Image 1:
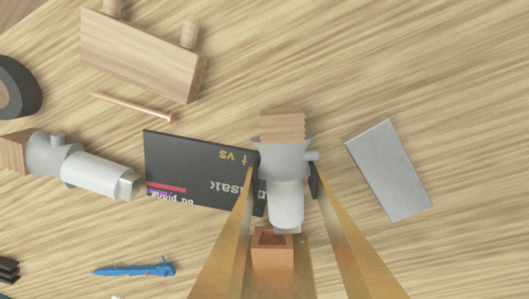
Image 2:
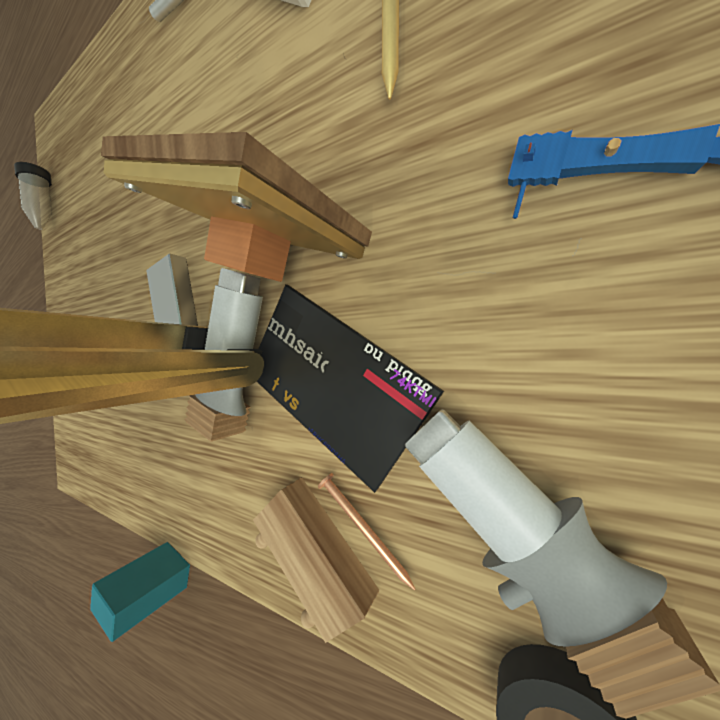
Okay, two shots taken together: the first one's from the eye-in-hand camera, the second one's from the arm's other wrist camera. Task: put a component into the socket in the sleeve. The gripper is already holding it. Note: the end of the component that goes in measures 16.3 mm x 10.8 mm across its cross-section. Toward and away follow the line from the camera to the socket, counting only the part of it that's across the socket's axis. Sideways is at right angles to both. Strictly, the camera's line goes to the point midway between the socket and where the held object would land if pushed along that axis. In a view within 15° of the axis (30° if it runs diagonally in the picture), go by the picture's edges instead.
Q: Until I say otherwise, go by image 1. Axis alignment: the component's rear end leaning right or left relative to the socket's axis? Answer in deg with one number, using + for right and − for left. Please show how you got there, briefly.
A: Leading end at (286, 227)
50 mm back along its center line: (282, 152)
If it were straight, that would be at (284, 152)
The difference has a component of 1.9 px left
At about 1.93 px/mm, that's 1.9 / 1.93 = 1.0 mm
Its rear end leans asin(1.0 / 50) = 1° that way, so its leading end points right
Final answer: -1
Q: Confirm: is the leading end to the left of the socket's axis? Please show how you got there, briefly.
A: Leading end at (286, 227), socket at (272, 236)
Gap along the axis ≈ 1.1 mm
Pushed straight in, it lands at (286, 228)
Its miss has a component of 14.9 px right
Scale that way ≈ 1.66 px/mm
Offset = 14.9 / 1.66 = 9.0 mm
Final answer: No
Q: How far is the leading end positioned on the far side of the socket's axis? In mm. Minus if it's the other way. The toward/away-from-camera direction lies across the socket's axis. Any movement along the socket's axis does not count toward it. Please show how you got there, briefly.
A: Image 1: leading end at (286, 227), socket at (272, 236)
Image 2: leading end at (242, 273), socket at (243, 271)
Let g be the gap along the axis, d the offset away from image 1's camera, and s the offset to the right in image 1
s ≈ 9.0 mm
In image 1 it looks 4.9 mm out along the axis: 0.7 g + 0.71 d - 0.03 s = 4.9
In image 2 it looks 1.0 mm out along the axis: 1.0 g - 0.01 d - 0.01 s = 1.0
Solving: g = 1.2 mm, d = 6.1 mm
Final answer: +6.1
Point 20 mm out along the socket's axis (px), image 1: (270, 209)
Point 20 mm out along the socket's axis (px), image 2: (234, 321)
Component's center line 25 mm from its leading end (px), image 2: (232, 330)
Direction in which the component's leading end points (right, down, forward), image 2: [0.25, -0.95, -0.19]
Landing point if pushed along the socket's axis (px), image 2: (243, 271)
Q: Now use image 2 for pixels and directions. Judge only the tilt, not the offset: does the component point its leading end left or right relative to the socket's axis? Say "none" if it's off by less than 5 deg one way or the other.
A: none
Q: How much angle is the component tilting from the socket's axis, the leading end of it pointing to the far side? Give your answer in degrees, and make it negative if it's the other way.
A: +1
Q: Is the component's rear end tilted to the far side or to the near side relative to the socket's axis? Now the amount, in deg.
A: 1 deg to the near side
